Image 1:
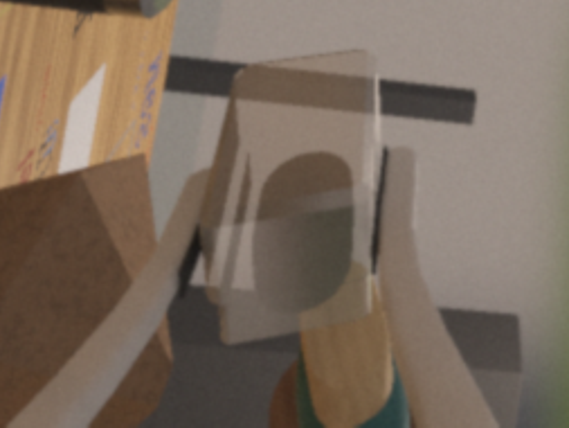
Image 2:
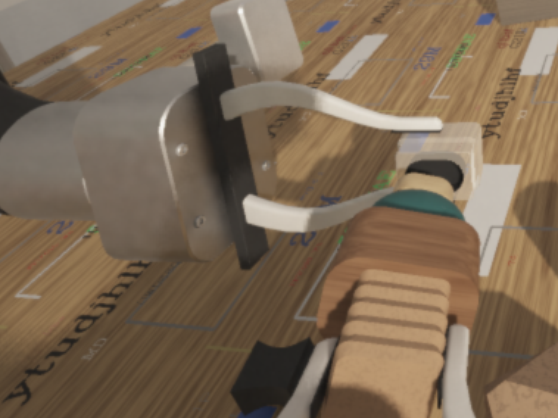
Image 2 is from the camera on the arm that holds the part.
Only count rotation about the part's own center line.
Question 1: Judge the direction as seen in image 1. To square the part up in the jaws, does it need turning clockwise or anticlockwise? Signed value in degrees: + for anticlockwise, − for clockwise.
-16
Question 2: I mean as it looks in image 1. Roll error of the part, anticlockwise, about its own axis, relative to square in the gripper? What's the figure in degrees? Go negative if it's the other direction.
16
